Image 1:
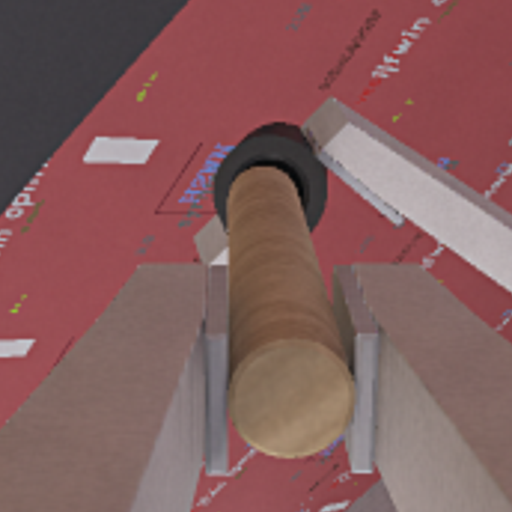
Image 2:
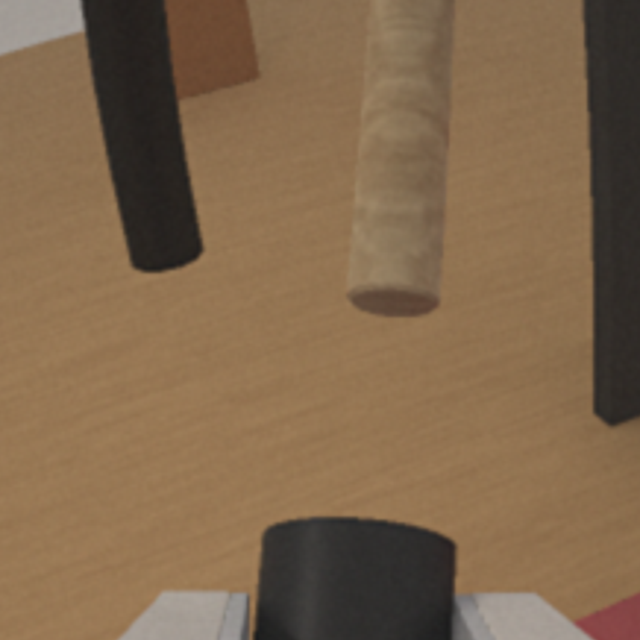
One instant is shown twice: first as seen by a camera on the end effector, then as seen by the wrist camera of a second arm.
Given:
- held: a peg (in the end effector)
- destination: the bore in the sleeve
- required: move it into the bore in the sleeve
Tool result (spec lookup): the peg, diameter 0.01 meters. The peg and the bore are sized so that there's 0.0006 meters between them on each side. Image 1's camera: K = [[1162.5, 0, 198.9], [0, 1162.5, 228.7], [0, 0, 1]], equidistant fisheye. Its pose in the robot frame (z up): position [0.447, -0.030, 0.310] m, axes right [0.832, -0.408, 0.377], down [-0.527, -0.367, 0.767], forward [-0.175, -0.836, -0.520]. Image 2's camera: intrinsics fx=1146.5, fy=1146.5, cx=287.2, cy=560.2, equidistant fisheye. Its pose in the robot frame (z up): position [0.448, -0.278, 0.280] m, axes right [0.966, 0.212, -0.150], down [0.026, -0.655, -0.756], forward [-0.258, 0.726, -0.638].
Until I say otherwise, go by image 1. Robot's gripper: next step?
Tilt the peg's back end 5.0° left and 4.1° toward the top of the picture, pivoting on its leading end. Shift the peg 2.2 mm toward the bottom of the picture. Then slide it straight in.
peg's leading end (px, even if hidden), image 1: (263, 199)
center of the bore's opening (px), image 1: (269, 192)
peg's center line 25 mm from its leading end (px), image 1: (268, 239)
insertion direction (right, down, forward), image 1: [0.11, -0.15, 0.98]
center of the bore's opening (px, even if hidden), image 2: (359, 542)
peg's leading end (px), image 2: (393, 303)
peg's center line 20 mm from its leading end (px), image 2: (404, 138)
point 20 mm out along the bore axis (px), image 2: (372, 355)
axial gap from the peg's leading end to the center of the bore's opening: 26.7 mm
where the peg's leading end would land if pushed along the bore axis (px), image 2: (377, 547)
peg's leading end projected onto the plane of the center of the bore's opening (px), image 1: (272, 179)
